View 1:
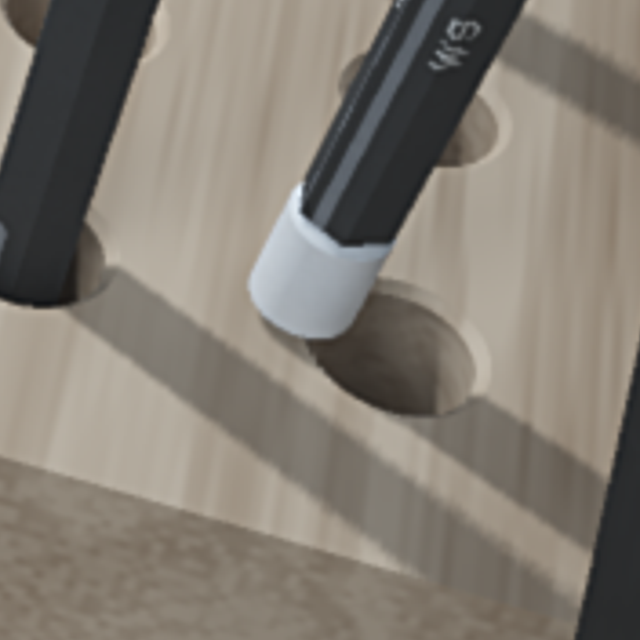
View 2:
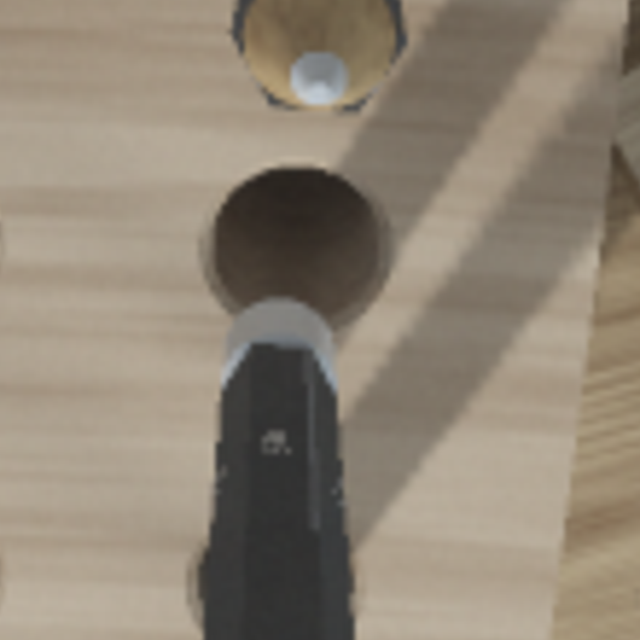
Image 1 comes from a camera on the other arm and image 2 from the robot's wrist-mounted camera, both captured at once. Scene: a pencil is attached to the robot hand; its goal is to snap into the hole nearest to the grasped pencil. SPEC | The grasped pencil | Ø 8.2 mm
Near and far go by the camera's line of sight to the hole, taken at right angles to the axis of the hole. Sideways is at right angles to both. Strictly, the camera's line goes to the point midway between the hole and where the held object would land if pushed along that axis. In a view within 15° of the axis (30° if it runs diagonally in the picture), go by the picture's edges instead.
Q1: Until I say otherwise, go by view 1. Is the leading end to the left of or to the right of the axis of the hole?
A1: Left
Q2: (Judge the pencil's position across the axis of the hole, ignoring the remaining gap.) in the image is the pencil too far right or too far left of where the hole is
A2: too far left
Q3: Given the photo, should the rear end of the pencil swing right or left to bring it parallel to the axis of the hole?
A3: Left
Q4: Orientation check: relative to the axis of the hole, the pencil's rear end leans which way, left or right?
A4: Right
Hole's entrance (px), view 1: (396, 345)
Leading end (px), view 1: (297, 305)
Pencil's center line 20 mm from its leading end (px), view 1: (396, 118)
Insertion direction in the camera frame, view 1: [-0.14, 0.69, 0.71]
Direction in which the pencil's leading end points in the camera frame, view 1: [-0.19, 0.66, 0.72]
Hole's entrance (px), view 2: (296, 249)
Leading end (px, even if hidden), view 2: (278, 347)
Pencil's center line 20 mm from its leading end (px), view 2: (278, 437)
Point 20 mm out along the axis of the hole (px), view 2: (292, 344)
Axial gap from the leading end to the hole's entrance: 0.3 mm
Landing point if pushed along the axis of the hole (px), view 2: (278, 345)
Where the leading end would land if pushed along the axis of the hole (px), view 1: (296, 309)
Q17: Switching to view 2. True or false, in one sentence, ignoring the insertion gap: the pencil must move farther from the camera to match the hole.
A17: False, it must not move farther from the camera.
